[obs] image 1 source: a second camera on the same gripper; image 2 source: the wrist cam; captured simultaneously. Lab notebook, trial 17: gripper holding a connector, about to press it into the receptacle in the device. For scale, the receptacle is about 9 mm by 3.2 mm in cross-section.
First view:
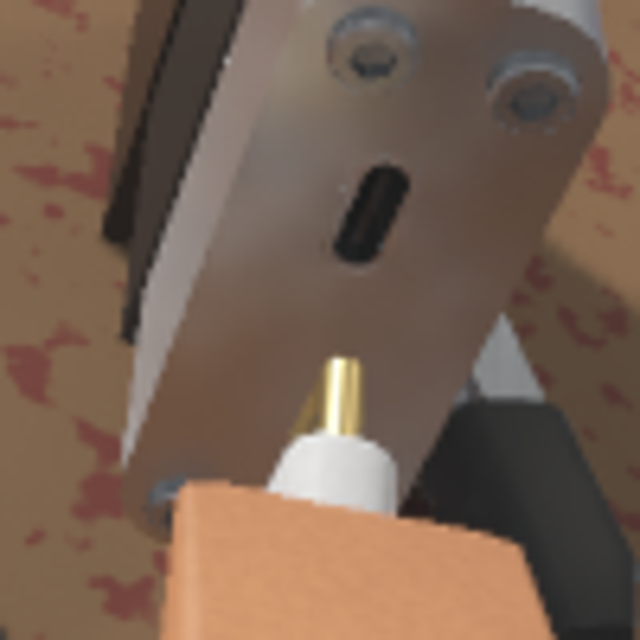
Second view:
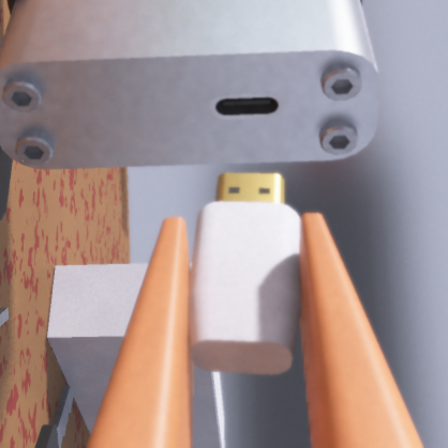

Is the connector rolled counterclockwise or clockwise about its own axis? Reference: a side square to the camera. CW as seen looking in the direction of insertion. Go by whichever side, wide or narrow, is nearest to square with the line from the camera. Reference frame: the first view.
Clockwise
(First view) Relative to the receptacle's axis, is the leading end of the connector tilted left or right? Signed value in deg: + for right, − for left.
+3
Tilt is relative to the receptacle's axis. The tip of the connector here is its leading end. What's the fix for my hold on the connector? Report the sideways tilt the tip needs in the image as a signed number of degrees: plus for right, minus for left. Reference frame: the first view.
-3°
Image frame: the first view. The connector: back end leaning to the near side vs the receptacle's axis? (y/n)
No
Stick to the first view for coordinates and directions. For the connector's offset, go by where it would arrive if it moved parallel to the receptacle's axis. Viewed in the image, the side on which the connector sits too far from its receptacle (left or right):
Left
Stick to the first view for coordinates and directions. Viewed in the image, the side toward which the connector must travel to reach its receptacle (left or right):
Right
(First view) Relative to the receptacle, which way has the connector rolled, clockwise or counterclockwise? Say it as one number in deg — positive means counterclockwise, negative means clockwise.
0
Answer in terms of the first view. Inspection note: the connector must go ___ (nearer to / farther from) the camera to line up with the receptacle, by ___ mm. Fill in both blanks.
Farther from, 0.8 mm
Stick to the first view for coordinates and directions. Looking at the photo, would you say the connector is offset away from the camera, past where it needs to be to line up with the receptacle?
No
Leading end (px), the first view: [328, 400]
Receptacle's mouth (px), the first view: [371, 215]
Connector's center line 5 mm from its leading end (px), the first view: [323, 468]
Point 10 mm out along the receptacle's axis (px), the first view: [372, 322]
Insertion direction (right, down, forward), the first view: [0.07, -0.61, 0.79]
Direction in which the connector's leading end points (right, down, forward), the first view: [0.12, -0.66, 0.74]
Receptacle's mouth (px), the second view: [246, 106]
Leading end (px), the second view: [250, 179]
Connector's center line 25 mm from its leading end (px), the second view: [241, 349]
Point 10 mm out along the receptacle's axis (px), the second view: [249, 154]
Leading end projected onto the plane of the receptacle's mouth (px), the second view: [245, 91]
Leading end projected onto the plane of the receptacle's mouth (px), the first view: [330, 206]
